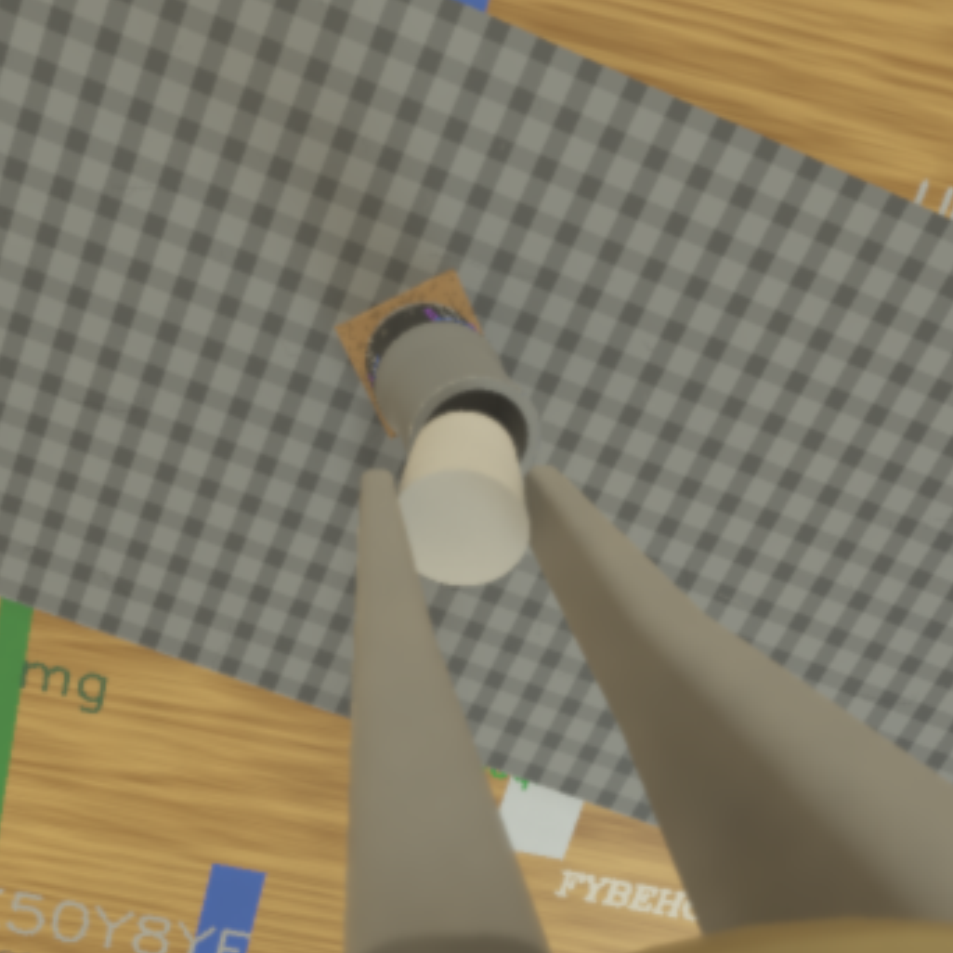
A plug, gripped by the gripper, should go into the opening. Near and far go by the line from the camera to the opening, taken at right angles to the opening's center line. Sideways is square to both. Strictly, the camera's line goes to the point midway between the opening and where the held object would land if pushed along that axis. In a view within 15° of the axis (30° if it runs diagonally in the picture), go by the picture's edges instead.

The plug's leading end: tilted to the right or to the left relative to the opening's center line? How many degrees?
15° right

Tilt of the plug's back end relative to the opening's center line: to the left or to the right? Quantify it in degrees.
15° left

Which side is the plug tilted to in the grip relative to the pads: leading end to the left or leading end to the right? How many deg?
12° right
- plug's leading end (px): (463, 457)
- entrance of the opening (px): (474, 440)
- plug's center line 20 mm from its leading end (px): (460, 501)
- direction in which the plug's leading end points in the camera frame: [0.20, -0.42, 0.88]
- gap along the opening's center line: 0.9 cm
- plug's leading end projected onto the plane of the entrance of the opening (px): (455, 443)
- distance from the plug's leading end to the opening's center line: 0.5 cm
